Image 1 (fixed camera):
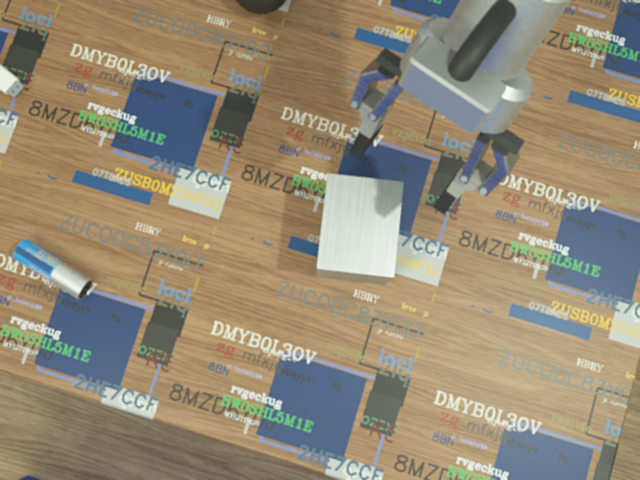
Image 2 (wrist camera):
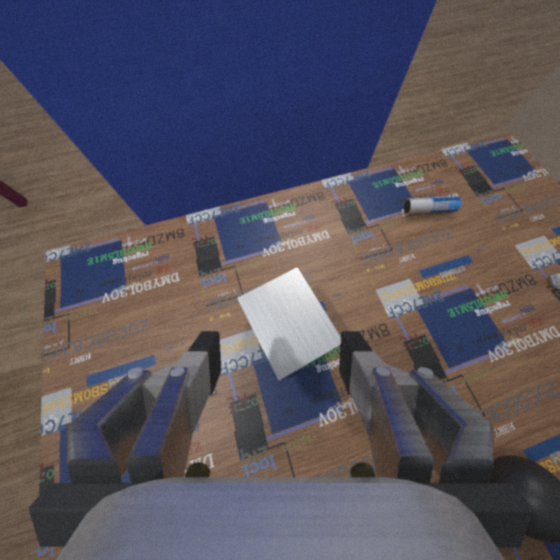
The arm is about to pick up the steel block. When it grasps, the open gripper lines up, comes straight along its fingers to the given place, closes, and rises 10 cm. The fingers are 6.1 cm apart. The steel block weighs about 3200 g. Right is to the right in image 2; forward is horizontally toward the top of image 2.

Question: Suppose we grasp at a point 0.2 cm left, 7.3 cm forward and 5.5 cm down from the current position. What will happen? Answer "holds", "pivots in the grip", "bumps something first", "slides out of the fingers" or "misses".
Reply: misses
